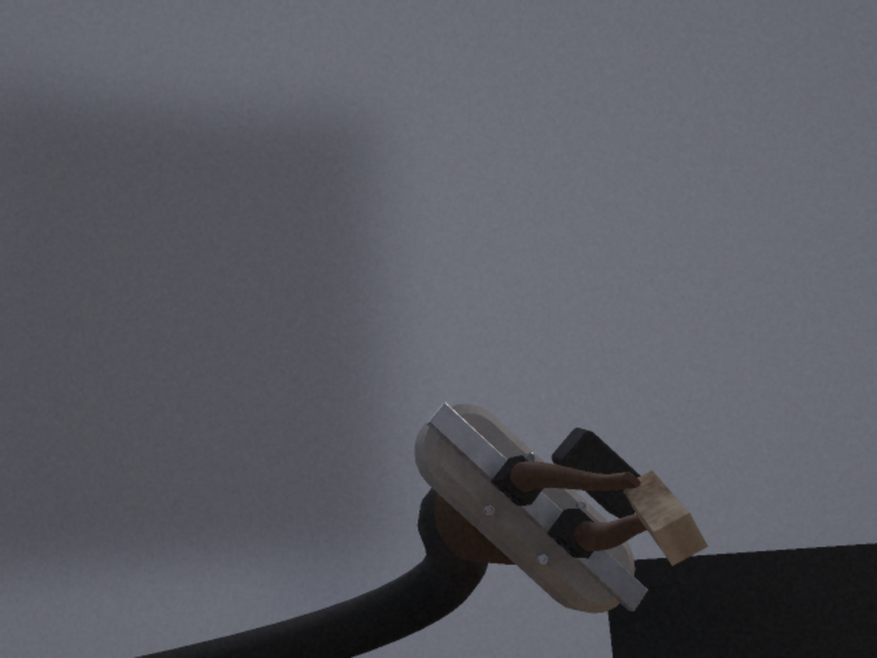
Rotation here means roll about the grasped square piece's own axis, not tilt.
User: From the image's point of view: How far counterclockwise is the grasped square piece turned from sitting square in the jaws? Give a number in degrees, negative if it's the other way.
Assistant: -17
